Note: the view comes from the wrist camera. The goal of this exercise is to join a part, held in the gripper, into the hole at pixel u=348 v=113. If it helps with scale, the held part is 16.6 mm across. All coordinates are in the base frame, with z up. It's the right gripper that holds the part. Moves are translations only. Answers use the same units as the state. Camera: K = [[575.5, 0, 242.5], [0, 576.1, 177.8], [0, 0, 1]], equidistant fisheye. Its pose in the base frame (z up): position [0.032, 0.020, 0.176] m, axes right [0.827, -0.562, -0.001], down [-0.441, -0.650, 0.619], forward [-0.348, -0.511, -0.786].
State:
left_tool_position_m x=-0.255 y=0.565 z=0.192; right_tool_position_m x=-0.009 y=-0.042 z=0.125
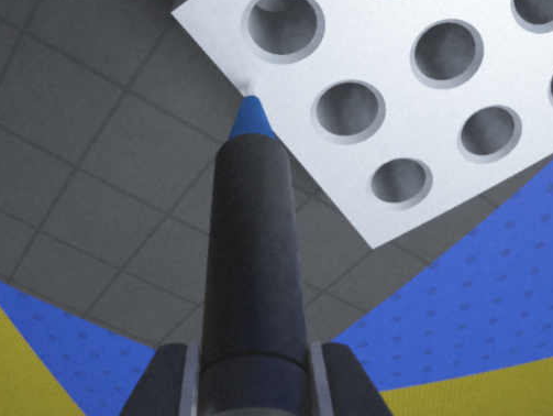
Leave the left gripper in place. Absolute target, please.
x=-0.255 y=0.565 z=0.192
